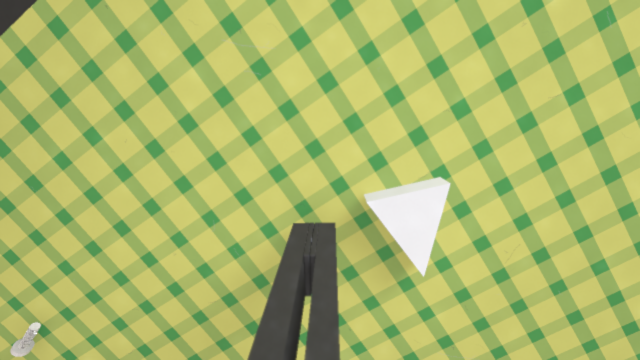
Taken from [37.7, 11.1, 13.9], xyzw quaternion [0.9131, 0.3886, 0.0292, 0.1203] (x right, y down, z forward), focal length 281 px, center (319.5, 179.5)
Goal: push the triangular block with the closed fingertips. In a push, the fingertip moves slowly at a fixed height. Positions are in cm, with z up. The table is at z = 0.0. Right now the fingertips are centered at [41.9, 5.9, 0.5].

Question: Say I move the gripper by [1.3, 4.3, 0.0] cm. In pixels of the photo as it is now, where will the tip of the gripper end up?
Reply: [395, 203]

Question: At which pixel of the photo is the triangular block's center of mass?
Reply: [410, 217]

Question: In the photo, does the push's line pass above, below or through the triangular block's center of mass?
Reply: Above it

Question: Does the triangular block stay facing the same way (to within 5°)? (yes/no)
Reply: no

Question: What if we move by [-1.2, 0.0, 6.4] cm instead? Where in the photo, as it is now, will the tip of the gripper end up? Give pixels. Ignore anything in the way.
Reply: [274, 310]

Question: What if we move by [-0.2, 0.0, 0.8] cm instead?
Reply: [311, 245]
